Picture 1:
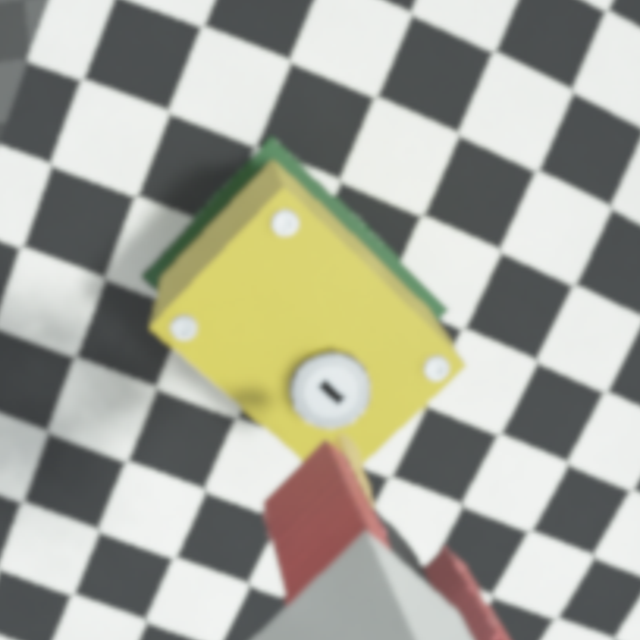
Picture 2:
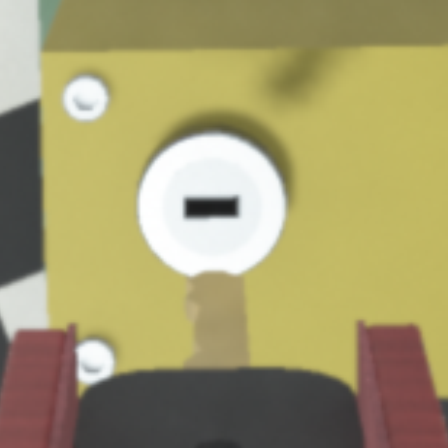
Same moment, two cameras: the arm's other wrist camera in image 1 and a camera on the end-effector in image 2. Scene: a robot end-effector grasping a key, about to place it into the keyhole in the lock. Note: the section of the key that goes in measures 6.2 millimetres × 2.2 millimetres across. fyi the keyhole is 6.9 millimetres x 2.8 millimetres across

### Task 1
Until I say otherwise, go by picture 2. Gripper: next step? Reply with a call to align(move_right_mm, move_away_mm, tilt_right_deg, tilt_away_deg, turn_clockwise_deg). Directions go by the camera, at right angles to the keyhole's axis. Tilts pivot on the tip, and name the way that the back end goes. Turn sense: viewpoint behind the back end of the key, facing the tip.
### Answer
align(-0.1, 0.1, 0, 0, 0)
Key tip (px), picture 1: (344, 441)
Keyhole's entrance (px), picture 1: (331, 392)
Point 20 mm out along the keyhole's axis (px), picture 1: (340, 424)
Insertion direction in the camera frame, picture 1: [0.05, -0.37, 0.93]
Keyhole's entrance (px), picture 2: (211, 207)
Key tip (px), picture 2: (213, 278)
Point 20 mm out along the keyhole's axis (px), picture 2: (212, 255)
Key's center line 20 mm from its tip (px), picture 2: (215, 341)
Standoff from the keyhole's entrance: 28.9 mm
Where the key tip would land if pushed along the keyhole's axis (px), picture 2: (212, 206)
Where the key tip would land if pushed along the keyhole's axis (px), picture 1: (331, 392)
